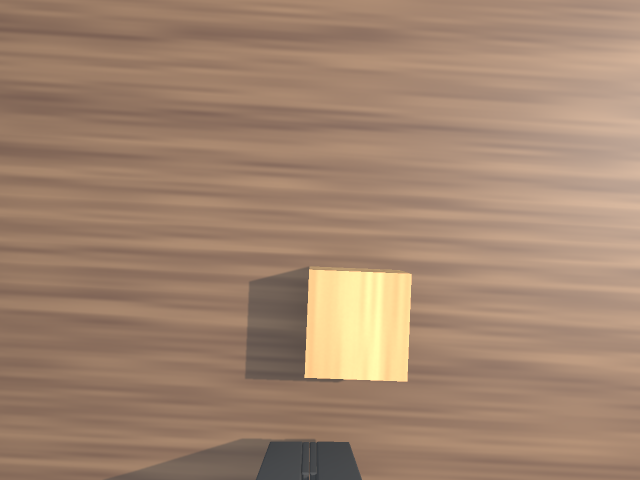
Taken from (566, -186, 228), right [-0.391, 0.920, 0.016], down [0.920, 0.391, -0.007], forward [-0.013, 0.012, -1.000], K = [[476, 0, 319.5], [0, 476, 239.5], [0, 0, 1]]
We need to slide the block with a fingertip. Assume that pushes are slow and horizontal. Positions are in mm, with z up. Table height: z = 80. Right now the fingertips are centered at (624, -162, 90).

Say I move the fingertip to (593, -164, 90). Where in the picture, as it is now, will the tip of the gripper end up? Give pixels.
(345, 358)

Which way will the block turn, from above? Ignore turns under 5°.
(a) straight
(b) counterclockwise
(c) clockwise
a
